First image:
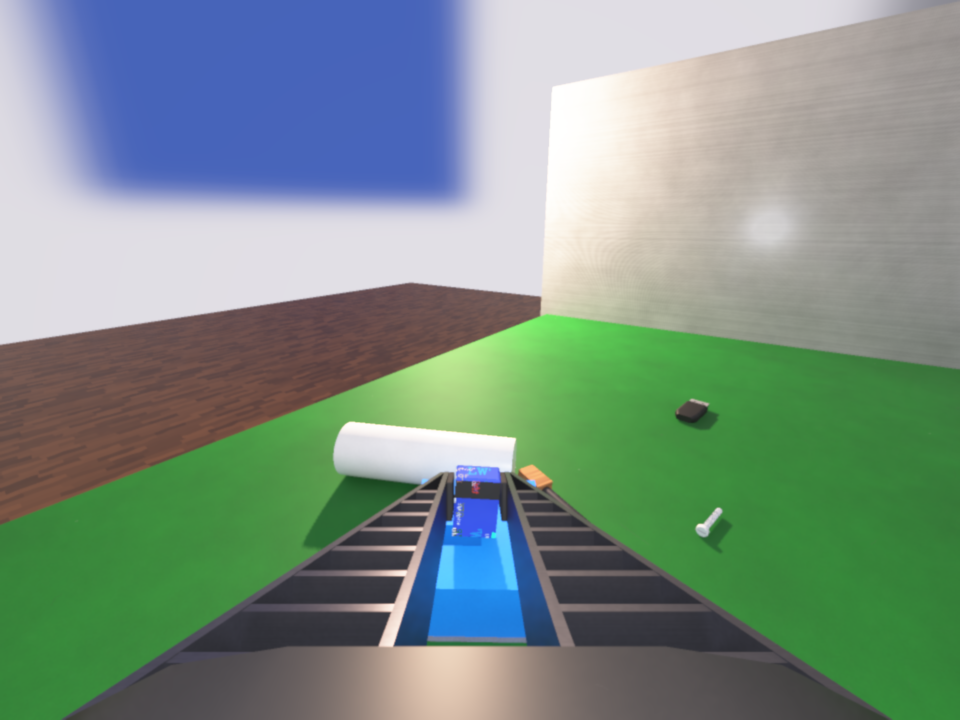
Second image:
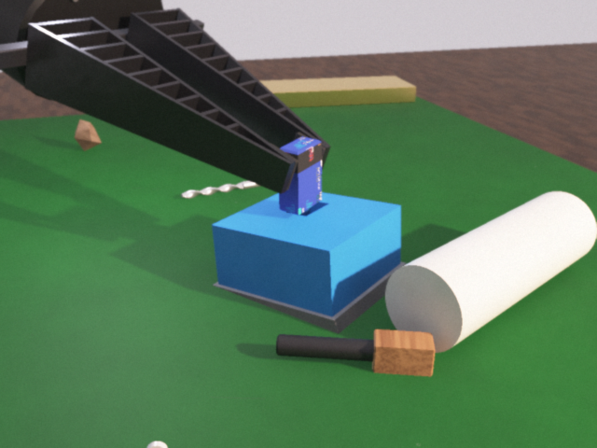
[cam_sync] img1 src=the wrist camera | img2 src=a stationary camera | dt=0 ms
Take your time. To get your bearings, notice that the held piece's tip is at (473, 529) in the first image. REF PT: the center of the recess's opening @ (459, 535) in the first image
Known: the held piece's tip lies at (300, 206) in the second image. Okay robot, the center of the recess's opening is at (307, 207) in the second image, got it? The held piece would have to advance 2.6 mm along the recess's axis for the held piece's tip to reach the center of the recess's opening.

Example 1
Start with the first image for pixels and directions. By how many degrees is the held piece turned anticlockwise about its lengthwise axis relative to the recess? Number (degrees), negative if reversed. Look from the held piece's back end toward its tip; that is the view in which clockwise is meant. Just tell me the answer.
1

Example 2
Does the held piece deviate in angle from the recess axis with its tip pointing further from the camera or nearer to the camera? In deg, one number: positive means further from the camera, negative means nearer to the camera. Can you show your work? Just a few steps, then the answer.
If it were straight, the held piece would be seen about 43° from end-on
It's seen about 49° from end-on
Its back end leans 49 - 43 = 6° further from the camera, so its tip points nearer to the camera
=> -6

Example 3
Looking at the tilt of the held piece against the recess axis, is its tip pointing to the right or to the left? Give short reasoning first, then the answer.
Tip at (473, 529)
20 mm back along its center line: (477, 487)
If it were straight, that would be at (473, 490)
The difference has a component of 3.6 px to the right
At about 2.61 px/mm, that's 3.6 / 2.61 = 1.4 mm
Its back end leans asin(1.4 / 20) = 4° that way, so its tip points to the left
=> Left

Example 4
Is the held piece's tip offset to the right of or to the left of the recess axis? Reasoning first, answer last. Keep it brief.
Tip at (473, 529), recess at (459, 535)
Gap along the axis ≈ 2.6 mm
Pushed straight in, it lands at (473, 534)
Its miss has a component of 13.8 px to the right
Scale that way ≈ 2.47 px/mm
Offset = 13.8 / 2.47 = 5.6 mm
=> Right
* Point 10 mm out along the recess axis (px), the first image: (459, 516)
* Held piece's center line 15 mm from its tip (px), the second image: (300, 172)
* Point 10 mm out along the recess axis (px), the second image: (306, 185)
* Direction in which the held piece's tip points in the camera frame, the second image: [0.02, 0.89, 0.46]
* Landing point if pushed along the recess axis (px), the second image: (301, 212)
